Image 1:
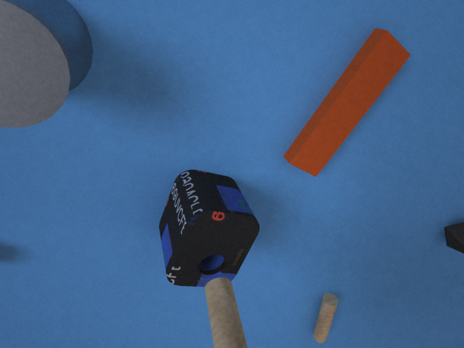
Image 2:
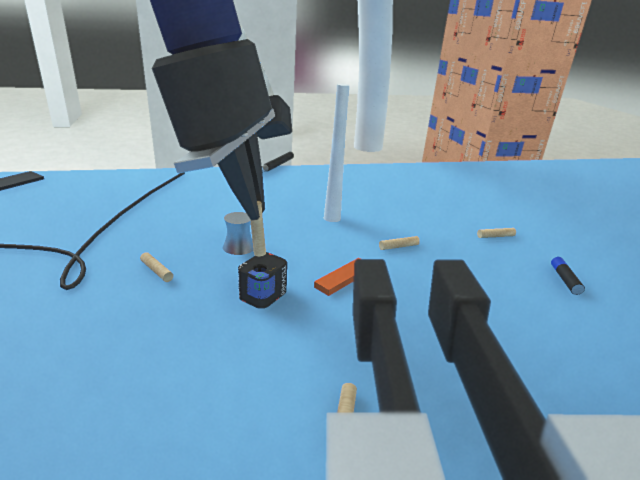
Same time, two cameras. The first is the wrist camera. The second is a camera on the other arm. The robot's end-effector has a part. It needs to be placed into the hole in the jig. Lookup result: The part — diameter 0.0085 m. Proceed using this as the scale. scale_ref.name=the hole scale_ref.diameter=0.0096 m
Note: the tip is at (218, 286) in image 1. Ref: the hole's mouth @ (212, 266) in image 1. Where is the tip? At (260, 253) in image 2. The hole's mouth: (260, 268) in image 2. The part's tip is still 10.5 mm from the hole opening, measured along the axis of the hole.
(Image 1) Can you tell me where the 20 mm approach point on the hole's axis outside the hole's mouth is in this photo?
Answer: (229, 318)

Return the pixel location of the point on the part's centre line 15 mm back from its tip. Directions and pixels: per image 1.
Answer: (227, 332)

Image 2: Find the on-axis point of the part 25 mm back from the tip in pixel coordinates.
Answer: (256, 220)

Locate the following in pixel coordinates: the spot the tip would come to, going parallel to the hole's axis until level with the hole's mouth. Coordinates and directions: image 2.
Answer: (260, 266)

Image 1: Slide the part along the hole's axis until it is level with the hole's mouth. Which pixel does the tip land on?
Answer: (210, 261)

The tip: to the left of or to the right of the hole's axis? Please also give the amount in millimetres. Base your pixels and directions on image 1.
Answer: left, 0.3 mm

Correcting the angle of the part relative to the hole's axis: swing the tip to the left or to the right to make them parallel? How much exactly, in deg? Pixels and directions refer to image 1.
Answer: left, 5 degrees

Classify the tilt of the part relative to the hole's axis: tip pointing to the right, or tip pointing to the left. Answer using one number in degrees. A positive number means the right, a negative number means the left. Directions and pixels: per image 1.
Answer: 5

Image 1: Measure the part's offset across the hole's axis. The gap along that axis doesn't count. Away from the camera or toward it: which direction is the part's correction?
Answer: Away from the camera.
